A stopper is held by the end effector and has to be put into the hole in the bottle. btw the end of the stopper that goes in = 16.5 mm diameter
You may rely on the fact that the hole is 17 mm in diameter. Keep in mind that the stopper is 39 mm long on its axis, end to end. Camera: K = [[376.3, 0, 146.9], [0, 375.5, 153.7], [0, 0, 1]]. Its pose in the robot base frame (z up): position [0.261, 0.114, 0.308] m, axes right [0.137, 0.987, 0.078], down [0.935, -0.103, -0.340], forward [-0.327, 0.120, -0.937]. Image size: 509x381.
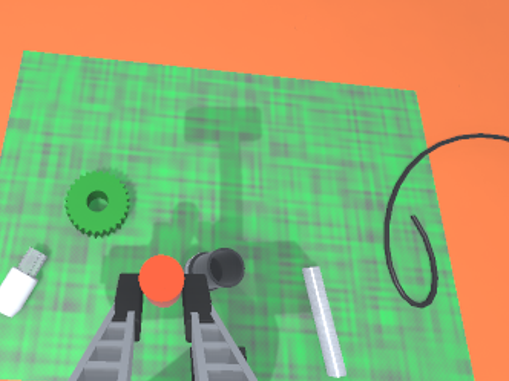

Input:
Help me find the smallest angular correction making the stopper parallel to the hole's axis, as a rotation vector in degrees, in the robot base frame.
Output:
[-7, 10, 0]

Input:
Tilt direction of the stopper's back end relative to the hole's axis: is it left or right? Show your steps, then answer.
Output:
Tip at (163, 293)
30 mm back along its center line: (162, 281)
If it were straight, that would be at (172, 294)
The difference has a component of 10.2 px left
At about 2.47 px/mm, that's 10.2 / 2.47 = 4.1 mm
Its back end leans asin(4.1 / 30) = 8° that way, so its tip points right
=> left

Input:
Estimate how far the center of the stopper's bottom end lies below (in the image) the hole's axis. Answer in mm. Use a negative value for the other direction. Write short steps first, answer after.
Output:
Tip at (163, 293), hole at (226, 267)
Gap along the axis ≈ 10.9 mm
Pushed straight in, it lands at (161, 293)
Its miss has a component of 26.4 px down in the image
Scale that way ≈ 2.06 px/mm
Offset = 26.4 / 2.06 = 12.8 mm
=> +12.8

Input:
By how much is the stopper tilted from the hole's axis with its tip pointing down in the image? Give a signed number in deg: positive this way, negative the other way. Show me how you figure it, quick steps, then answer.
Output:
Tip at (163, 293)
30 mm back along its center line: (162, 281)
If it were straight, that would be at (172, 294)
The difference has a component of 12.5 px up in the image
At about 2.64 px/mm, that's 12.5 / 2.64 = 4.7 mm
Its back end leans asin(4.7 / 30) = 9° that way, so its tip points down in the image
=> +9

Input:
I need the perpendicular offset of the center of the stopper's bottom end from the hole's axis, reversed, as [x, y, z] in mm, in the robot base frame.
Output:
[-8.0, 35.6, 0.0]

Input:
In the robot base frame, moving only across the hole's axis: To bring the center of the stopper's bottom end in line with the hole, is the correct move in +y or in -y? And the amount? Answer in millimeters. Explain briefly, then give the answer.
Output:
Move right ≈ 34.1 mm, along [0.14, 0.99, 0.00]
Move down in the image ≈ -12.8 mm, along [0.99, -0.14, 0.00]
y: 34.1 × 0.99 + -12.8 × -0.14 = 35.6 mm
=> 35.6 mm +y
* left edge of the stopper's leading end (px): (150, 294)
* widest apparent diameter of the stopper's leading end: 28 px
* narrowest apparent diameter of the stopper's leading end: 26 px
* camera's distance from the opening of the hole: 20.8 cm
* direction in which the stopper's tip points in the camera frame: [0.06, 0.48, 0.87]
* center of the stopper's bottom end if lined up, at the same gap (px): (232, 266)
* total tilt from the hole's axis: 12°
